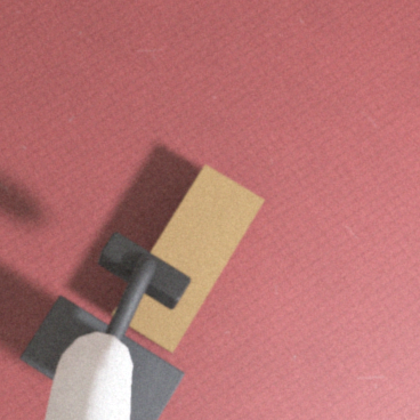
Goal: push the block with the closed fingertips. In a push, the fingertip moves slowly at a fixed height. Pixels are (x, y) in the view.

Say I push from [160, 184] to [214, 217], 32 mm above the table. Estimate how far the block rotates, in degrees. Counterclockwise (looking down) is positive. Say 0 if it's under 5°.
-22
